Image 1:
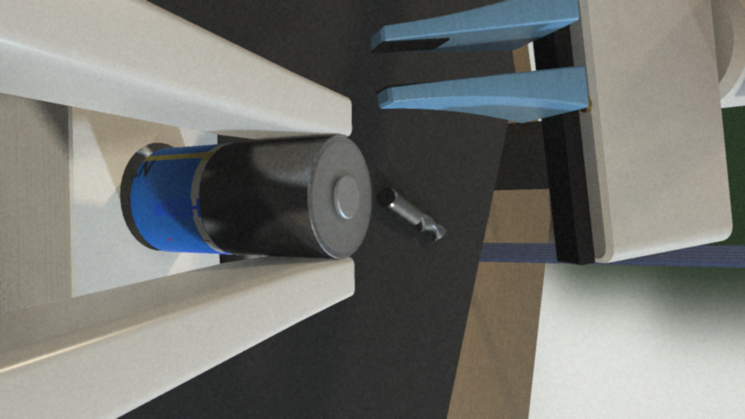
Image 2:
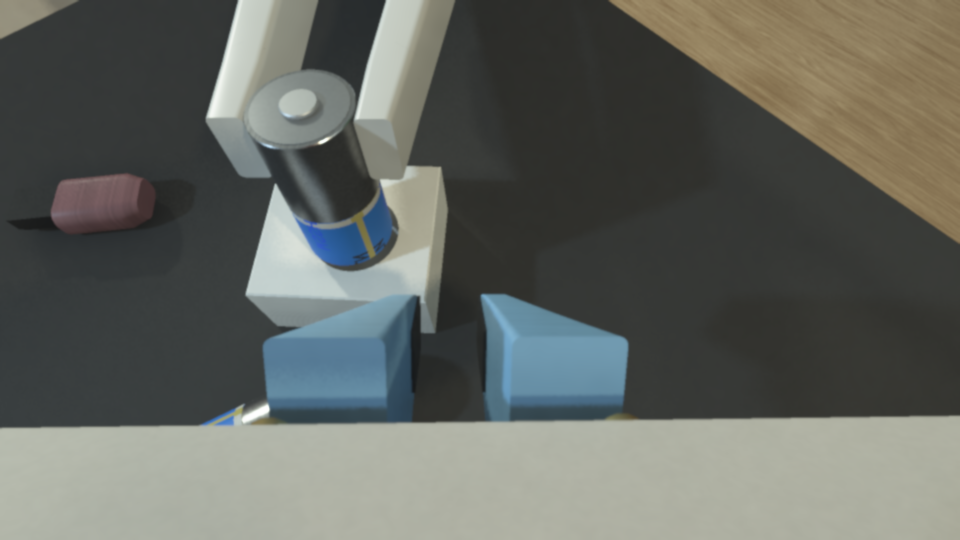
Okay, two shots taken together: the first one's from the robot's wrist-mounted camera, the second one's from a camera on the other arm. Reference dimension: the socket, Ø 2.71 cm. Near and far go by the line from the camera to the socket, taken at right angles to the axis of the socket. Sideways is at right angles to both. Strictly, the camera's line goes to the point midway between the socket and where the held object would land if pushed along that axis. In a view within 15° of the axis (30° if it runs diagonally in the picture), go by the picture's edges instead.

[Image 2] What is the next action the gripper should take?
Tilt the held battery's back end 2 deg to the left and 4 deg nearer to the camera, pivoting on its leading end. Shift the held battery 1 mm to the right. Then guide it straight in.
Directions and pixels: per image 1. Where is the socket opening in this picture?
(162, 196)
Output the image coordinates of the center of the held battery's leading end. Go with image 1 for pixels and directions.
(172, 200)
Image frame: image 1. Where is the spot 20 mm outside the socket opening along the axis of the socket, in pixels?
(227, 194)
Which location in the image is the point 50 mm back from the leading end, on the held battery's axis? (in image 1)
(344, 197)
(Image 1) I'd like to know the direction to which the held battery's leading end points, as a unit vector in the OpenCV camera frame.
[-0.88, 0.00, 0.47]
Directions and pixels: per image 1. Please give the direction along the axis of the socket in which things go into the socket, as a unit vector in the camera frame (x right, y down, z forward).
[-0.92, 0.01, 0.40]
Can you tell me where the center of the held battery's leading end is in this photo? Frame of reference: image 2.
(350, 230)
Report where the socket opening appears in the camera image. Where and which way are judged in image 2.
(355, 232)
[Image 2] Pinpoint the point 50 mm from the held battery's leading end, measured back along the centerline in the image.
(299, 106)
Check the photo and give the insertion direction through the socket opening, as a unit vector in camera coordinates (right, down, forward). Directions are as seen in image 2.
[0.03, 0.44, 0.90]
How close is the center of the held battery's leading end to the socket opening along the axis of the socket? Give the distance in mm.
3 mm
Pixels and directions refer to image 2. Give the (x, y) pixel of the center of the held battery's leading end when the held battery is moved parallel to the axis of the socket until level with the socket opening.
(352, 234)
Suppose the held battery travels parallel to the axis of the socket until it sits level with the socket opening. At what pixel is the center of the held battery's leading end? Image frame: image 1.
(164, 200)
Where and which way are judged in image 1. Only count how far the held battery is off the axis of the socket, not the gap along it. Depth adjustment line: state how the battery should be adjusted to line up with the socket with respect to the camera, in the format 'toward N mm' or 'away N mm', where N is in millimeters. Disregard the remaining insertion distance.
toward 1 mm
